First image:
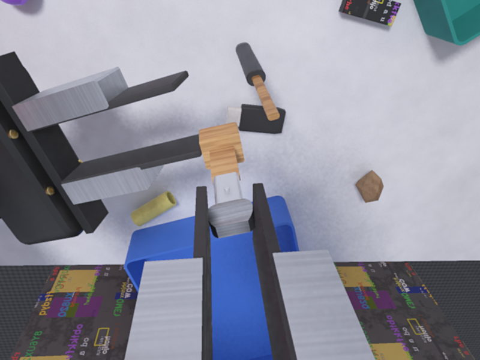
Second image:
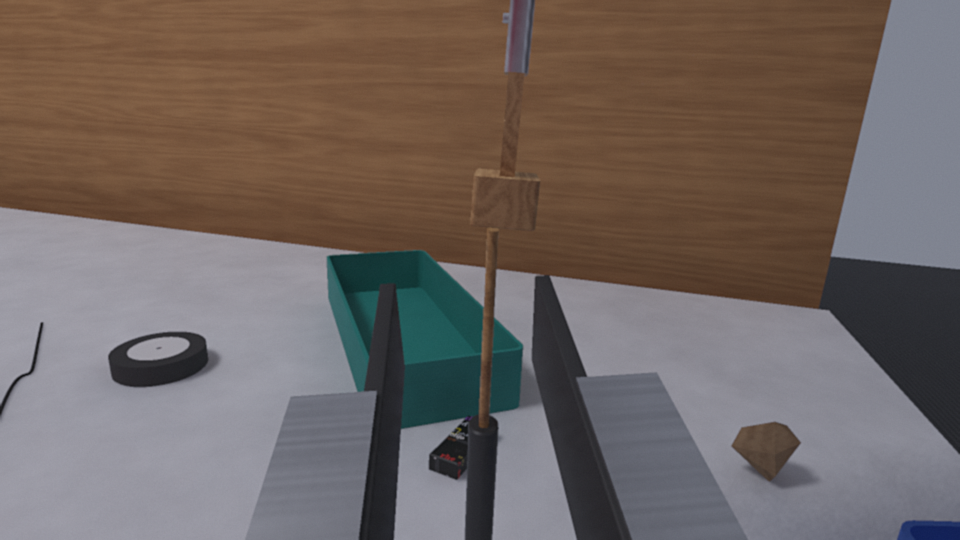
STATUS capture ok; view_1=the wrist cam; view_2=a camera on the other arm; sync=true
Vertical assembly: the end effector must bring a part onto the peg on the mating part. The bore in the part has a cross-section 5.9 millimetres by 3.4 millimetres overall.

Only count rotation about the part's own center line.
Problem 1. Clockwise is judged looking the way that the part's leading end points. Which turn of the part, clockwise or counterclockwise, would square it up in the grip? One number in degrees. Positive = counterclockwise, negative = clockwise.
-10
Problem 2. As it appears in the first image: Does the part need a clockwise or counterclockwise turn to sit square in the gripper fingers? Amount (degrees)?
10° clockwise
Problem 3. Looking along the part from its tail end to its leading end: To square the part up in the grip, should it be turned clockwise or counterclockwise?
Clockwise
